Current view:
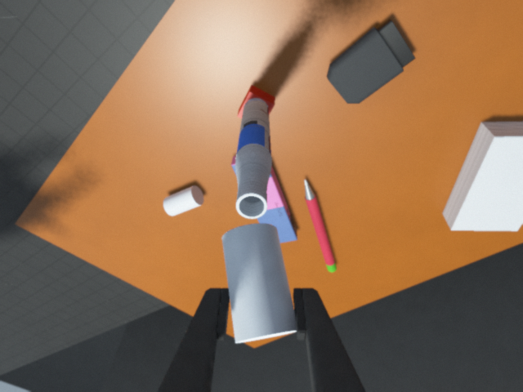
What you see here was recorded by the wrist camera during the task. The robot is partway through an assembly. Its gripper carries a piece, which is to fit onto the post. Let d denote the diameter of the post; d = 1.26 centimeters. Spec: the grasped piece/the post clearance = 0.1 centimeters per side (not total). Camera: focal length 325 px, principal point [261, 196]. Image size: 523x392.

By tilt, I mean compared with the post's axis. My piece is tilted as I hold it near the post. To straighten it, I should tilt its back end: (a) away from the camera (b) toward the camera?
b

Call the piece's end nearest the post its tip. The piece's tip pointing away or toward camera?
toward

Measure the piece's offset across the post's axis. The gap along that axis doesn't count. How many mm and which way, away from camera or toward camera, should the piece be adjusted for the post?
6 mm away from the camera.

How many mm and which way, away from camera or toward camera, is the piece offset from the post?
6 mm toward the camera.

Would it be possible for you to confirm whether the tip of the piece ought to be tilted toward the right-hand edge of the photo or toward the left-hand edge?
It ought to be tilted toward the right-hand edge.
